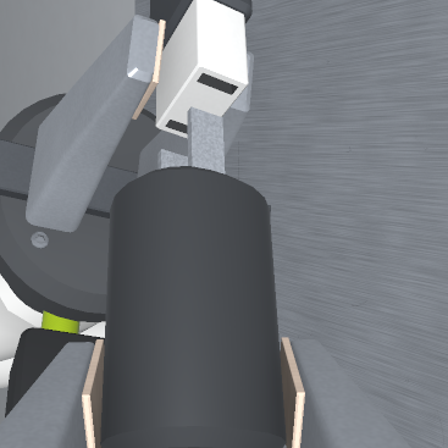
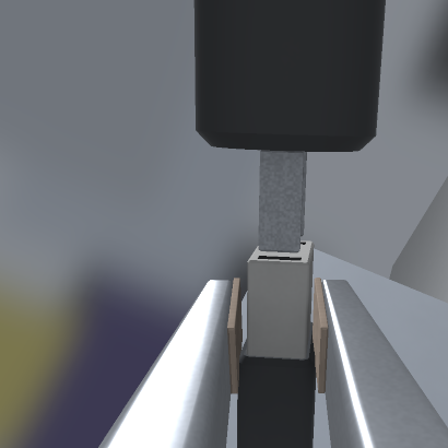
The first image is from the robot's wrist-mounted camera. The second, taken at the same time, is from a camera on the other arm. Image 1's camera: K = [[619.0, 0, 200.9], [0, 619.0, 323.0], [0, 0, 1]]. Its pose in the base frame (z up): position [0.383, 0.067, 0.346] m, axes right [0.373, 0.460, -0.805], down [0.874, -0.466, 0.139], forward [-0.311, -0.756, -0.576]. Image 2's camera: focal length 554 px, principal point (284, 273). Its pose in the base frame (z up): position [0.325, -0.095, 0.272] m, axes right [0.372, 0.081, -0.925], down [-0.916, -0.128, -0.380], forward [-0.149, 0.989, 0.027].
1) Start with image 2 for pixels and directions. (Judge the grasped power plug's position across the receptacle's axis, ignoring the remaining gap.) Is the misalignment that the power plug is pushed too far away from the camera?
No

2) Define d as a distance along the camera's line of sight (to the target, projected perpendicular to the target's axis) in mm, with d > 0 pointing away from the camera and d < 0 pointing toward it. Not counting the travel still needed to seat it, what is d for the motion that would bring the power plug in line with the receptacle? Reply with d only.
5.0

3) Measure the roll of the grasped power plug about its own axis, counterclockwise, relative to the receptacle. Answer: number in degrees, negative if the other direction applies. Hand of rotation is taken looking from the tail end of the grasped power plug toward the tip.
0.8

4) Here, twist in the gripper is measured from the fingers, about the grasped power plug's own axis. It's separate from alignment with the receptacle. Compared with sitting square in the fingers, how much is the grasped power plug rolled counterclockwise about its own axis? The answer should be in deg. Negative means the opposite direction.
-26.7
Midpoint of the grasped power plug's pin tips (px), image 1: (189, 134)
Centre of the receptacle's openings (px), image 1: (200, 107)
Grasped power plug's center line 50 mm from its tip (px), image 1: (193, 395)
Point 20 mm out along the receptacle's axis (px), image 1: (202, 201)
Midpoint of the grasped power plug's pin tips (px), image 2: (282, 243)
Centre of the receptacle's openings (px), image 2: (283, 249)
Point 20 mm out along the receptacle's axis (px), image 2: (286, 130)
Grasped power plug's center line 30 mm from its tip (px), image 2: (288, 46)
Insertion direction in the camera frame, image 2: [-0.03, 0.97, 0.26]
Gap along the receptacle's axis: 2.2 mm
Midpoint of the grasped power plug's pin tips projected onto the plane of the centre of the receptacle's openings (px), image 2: (282, 256)
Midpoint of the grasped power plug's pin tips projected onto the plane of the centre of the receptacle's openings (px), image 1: (189, 124)

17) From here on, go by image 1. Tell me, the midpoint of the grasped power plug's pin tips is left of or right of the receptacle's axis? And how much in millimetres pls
Left, 2.1 mm

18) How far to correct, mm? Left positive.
-2.1 mm
